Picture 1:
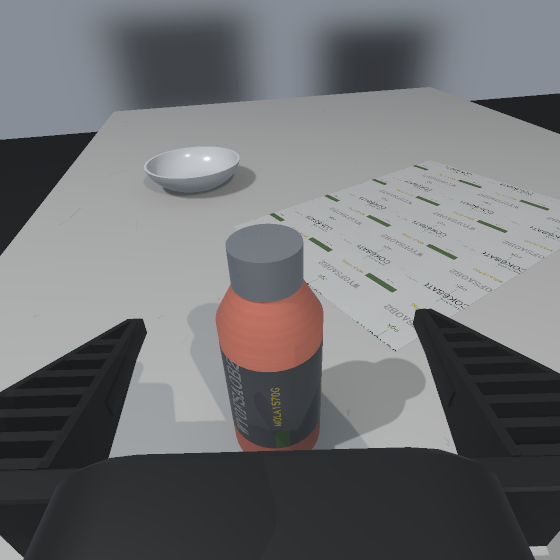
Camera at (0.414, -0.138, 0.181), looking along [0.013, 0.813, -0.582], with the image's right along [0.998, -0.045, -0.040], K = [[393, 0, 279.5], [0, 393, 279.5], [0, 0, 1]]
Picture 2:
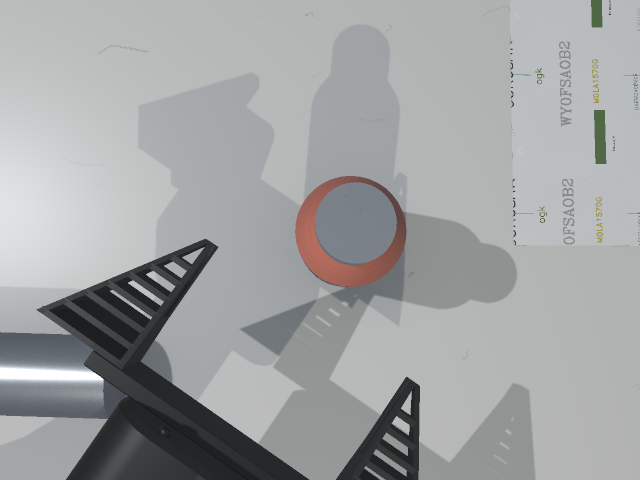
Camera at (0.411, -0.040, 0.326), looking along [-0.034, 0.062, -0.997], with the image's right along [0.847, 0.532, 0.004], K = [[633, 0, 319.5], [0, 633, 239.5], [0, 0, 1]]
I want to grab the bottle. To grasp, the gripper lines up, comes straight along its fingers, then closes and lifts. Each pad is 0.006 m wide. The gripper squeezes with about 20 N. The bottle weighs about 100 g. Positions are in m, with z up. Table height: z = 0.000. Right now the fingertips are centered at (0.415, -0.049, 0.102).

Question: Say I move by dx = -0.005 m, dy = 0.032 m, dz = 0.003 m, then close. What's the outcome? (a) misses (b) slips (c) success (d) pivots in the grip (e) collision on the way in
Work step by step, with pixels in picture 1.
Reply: Open fingertips: (151, 261) and (374, 252)
Their height above the table: 0.105 m
Way in: clear.
The fingers overlap it by 0.012 m from their tips.
Width at the pads: 0.027 m
Once gripped, the pads press on it about 10° from head-on.
Weight: about 100 g
Center of mass: (272, 361)
The pads can hold that.
Answer: c

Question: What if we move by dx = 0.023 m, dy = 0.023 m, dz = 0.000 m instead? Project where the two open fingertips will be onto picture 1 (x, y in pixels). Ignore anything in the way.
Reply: (227, 276) and (458, 268)
